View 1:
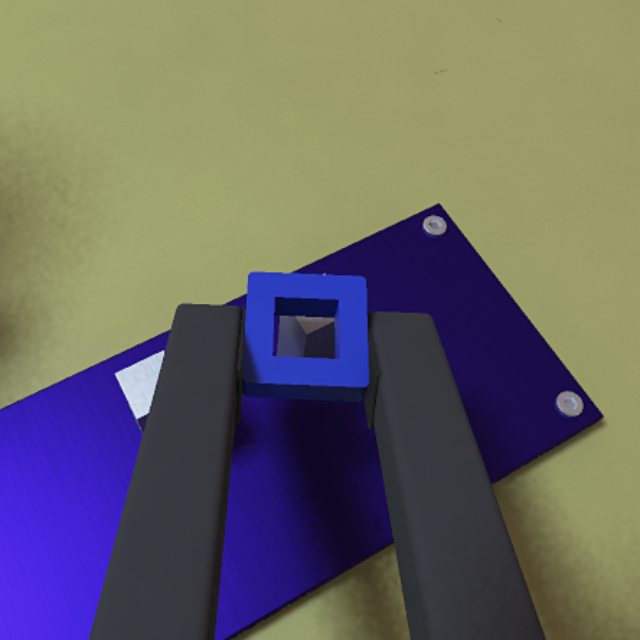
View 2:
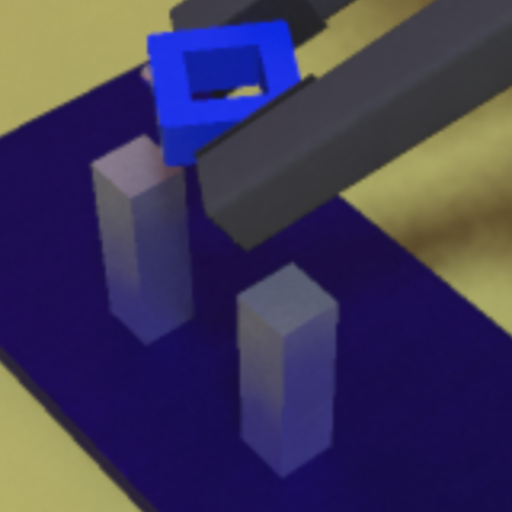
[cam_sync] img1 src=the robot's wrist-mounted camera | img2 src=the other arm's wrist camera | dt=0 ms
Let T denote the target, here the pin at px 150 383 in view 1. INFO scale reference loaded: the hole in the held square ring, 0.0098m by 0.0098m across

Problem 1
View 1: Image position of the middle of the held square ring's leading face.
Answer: [303, 344]

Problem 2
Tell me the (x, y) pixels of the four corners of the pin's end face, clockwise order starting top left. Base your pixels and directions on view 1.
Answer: [114, 373], [163, 350], [186, 394], [136, 419]

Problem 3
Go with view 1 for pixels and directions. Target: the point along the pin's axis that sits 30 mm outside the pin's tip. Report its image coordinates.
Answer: [122, 301]

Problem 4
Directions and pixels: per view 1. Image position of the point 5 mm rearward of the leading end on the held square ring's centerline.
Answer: [305, 331]

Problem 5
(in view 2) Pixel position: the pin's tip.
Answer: [287, 299]

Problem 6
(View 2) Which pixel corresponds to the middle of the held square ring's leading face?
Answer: [227, 113]

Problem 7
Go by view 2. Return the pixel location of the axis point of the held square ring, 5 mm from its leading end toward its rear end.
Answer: [225, 81]

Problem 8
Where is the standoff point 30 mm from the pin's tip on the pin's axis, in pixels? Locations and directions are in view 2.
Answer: [288, 105]

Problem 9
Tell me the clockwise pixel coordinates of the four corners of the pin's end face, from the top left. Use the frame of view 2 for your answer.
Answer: [237, 295], [292, 263], [337, 302], [282, 336]

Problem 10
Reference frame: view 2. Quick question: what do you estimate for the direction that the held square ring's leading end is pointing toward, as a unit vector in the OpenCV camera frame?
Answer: [0.01, 0.57, 0.82]

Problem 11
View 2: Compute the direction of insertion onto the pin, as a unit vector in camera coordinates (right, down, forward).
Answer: [0.01, 0.57, 0.82]

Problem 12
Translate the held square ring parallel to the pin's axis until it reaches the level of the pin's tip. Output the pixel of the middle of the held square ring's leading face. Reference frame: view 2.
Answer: [229, 169]

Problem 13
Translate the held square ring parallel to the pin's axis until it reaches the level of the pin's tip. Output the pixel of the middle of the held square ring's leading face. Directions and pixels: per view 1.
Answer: [300, 366]

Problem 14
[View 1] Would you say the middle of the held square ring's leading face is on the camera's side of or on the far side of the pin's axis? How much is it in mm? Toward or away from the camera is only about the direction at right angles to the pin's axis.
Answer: 0.5 mm to the far side

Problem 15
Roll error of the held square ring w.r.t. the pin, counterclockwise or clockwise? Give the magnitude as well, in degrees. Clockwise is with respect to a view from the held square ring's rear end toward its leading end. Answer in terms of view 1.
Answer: 31° clockwise

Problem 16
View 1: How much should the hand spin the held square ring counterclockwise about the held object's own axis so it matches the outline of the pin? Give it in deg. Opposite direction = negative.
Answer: 31
